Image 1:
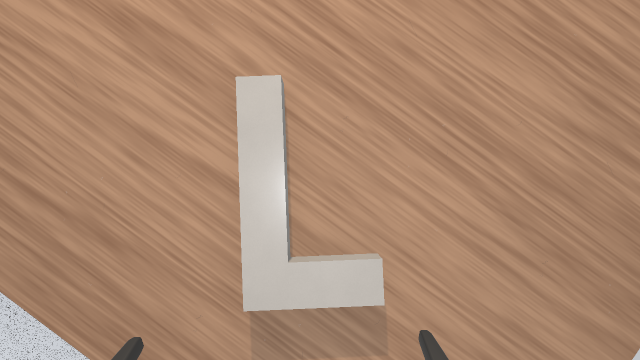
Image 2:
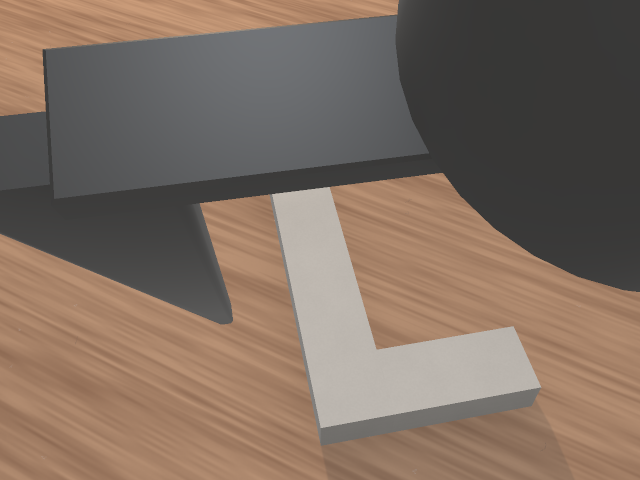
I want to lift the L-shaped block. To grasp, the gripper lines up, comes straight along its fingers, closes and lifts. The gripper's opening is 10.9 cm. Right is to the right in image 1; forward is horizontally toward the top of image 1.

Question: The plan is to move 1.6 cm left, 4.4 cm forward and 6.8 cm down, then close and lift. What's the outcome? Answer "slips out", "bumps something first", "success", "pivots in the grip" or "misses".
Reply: success

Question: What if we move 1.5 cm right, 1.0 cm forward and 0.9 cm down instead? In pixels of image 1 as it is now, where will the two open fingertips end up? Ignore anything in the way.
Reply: [191, 306] and [447, 300]

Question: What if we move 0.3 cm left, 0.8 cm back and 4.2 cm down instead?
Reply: [182, 318] and [387, 313]

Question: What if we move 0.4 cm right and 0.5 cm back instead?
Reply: [152, 354] and [428, 347]

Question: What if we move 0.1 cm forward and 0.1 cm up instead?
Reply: [141, 340] and [419, 333]
